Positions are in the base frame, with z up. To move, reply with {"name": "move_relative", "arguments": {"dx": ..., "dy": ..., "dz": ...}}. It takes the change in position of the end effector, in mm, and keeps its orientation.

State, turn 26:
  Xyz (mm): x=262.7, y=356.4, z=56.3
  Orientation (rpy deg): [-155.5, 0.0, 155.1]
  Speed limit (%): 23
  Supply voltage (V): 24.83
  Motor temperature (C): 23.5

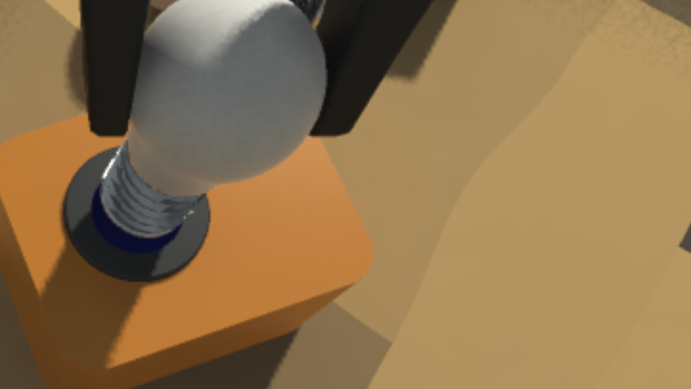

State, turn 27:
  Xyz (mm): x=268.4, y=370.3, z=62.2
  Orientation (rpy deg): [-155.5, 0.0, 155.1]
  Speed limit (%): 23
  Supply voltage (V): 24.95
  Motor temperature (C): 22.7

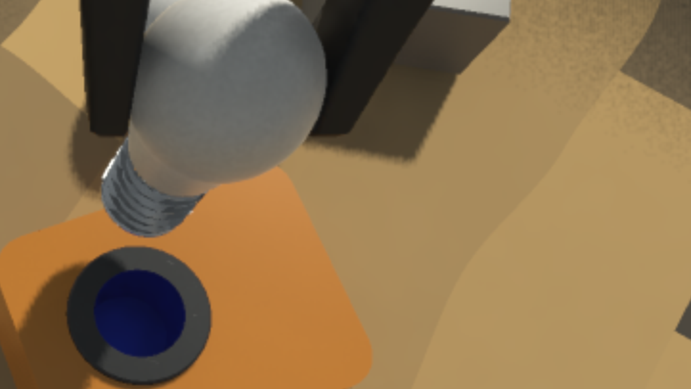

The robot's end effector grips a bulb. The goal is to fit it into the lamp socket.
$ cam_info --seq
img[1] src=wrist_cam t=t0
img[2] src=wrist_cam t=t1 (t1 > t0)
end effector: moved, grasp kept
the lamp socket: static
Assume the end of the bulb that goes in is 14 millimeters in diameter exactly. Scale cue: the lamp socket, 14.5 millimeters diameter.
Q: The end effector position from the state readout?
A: x=268.4, y=370.3, z=62.2
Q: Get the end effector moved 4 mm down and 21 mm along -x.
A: {"name": "move_relative", "arguments": {"dx": -21.0, "dy": 0.0, "dz": -4.0}}
